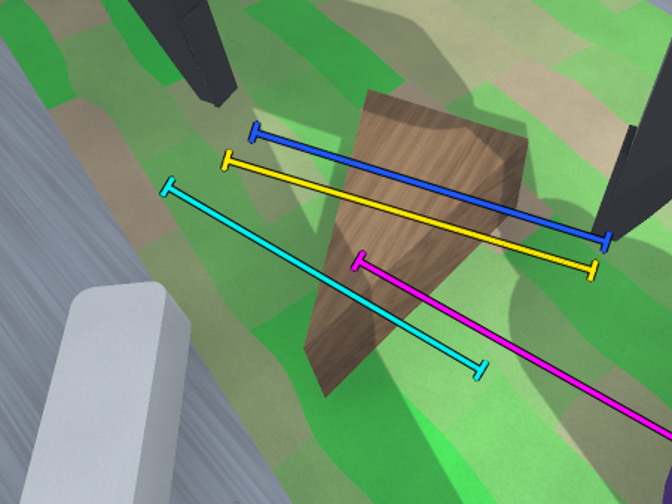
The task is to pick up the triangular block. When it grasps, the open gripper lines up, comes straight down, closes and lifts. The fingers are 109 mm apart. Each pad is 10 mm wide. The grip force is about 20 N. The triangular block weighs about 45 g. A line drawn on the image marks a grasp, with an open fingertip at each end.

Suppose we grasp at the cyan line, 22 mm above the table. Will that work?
Yes.
